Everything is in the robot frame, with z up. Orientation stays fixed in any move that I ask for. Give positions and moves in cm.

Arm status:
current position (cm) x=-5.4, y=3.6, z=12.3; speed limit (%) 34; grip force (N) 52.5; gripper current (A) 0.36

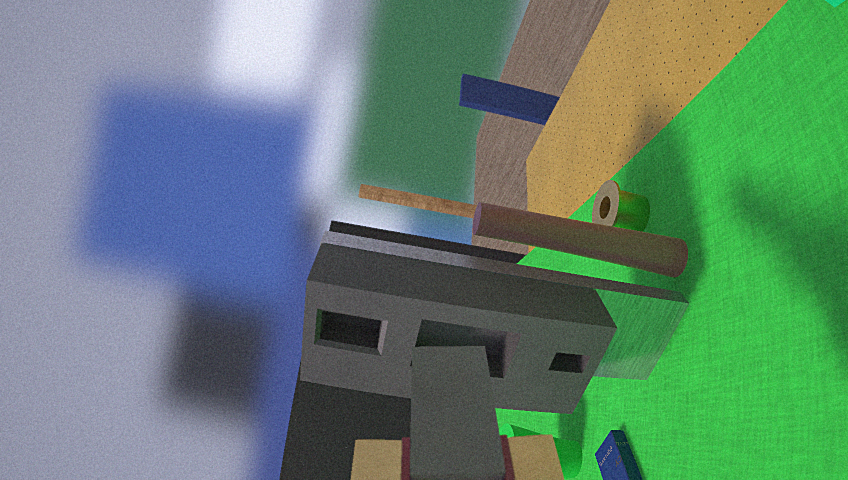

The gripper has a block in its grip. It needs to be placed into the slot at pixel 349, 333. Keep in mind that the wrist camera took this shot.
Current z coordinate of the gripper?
12.3

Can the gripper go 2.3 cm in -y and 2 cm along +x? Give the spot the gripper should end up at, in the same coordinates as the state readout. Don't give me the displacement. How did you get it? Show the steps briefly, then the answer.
Now at x=-5.4, y=3.6, z=12.3
Move by x=2.0, y=-2.3, z=0.0
x: -5.4 + 2.0 = -3.4
y: 3.6 - 2.3 = 1.3
z: 12.3 + 0.0 = 12.3
Answer: x=-3.4, y=1.3, z=12.3
